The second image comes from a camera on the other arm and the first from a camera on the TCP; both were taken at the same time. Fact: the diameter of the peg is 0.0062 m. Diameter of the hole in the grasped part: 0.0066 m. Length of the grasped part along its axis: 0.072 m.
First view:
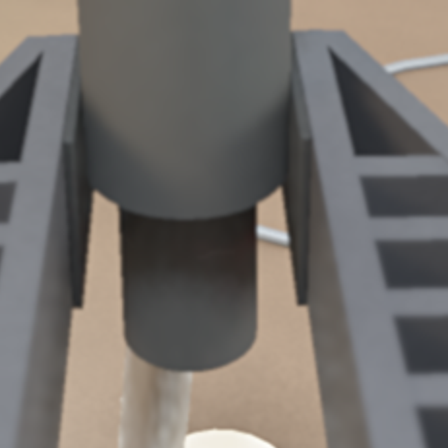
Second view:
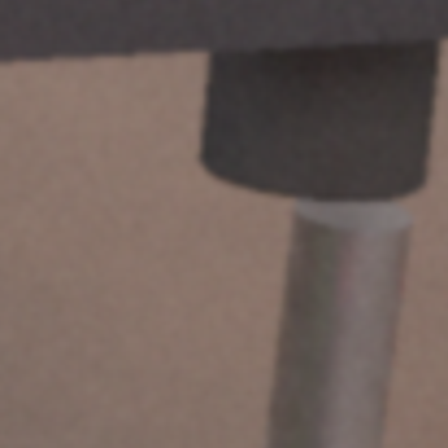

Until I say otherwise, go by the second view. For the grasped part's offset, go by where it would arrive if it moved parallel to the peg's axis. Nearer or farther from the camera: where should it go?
farther
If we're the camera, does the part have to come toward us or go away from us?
away from us
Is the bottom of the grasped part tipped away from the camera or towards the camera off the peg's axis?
Towards
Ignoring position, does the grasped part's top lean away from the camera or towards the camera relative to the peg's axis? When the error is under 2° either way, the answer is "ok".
Away
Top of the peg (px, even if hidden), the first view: (161, 332)
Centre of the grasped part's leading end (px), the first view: (190, 332)
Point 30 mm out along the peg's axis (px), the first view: (187, 25)
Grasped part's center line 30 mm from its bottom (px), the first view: (184, 11)
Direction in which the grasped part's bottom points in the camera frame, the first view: [0.03, 0.90, 0.44]
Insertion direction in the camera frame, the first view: [-0.06, 0.89, 0.45]
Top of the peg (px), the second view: (353, 211)
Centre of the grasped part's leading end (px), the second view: (311, 175)
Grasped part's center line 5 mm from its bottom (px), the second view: (321, 77)
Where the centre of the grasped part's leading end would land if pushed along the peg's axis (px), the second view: (305, 226)
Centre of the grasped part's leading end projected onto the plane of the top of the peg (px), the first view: (187, 357)
